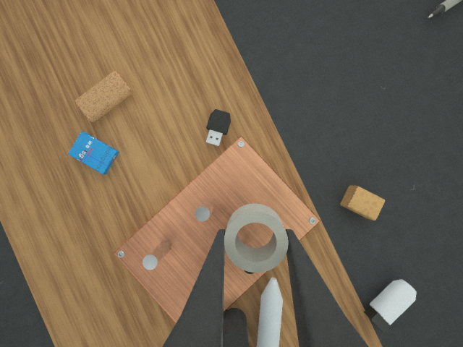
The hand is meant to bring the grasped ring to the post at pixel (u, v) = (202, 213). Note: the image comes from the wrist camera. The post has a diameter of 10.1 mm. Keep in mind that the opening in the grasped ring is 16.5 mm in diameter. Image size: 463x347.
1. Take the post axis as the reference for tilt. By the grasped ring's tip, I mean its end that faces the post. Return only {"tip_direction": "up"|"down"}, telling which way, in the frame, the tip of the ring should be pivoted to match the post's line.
{"tip_direction": "down"}

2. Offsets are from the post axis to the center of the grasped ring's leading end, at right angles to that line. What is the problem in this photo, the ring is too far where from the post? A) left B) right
B

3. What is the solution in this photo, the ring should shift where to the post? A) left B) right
A
